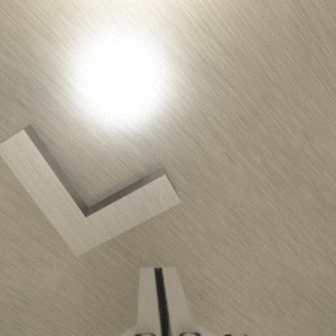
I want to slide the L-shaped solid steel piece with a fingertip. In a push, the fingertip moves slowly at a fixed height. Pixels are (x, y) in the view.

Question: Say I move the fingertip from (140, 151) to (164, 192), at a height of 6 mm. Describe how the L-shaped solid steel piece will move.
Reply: It slides, and turns clockwise by about 20° (seen from above).

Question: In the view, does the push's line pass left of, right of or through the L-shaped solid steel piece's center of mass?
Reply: Right of it

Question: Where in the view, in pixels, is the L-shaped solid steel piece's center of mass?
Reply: (86, 198)
